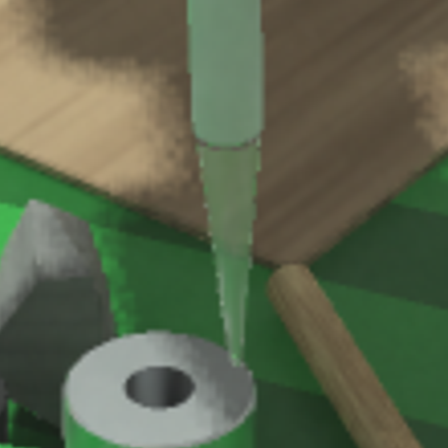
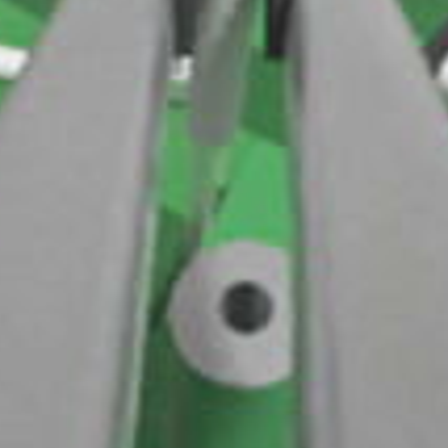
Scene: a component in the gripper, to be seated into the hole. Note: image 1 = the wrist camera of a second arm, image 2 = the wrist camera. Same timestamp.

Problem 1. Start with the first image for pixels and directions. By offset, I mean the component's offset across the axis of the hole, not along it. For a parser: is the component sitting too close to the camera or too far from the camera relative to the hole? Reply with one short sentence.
It is too close to the camera.
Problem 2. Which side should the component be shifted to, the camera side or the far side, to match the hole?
The far side, 1 mm.
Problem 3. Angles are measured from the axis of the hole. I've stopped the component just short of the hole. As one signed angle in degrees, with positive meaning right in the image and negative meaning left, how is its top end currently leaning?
-3°
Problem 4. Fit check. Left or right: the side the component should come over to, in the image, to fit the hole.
Left
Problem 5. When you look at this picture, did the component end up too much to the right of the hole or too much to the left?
right
